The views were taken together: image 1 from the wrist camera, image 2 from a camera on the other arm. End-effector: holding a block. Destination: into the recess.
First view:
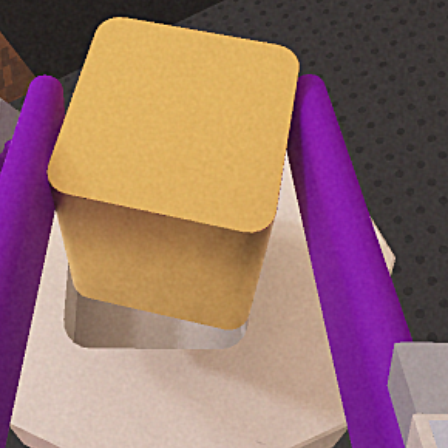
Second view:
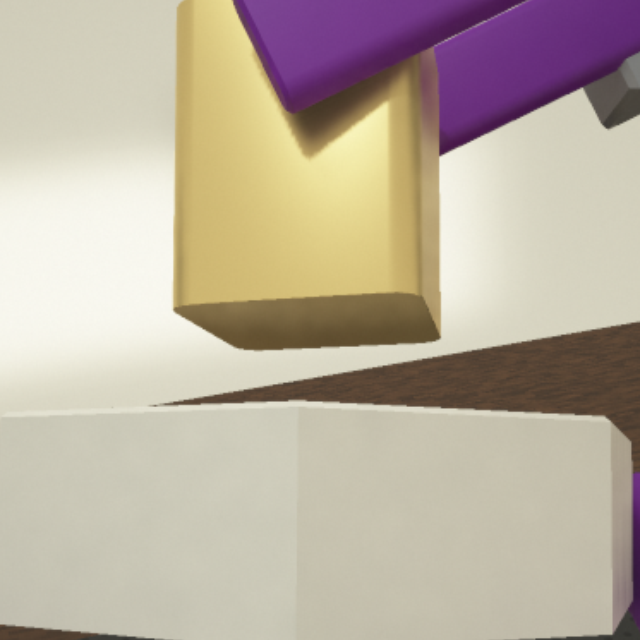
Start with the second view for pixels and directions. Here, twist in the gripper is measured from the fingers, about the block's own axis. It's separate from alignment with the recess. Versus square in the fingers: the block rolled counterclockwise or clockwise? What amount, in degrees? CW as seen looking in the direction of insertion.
12.5° clockwise
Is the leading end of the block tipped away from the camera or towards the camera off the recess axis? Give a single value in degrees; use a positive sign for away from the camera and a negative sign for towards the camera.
-1.0
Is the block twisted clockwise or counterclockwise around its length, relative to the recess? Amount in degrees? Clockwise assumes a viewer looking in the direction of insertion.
12.5° clockwise
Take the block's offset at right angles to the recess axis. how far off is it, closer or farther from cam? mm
farther, 3.5 mm
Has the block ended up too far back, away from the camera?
Yes
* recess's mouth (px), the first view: x=156, y=258
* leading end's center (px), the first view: x=175, y=230
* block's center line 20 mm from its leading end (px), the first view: x=176, y=174
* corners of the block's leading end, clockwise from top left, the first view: x=114, y=141, x=272, y=173, x=246, y=334, x=67, y=293
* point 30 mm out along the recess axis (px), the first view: x=151, y=184
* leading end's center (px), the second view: x=316, y=326
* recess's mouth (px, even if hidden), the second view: x=310, y=432
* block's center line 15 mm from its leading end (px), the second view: x=316, y=211
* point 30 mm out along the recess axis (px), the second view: x=313, y=194
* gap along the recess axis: 14.0 mm
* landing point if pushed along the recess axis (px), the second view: x=315, y=434
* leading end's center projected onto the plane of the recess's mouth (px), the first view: x=175, y=261
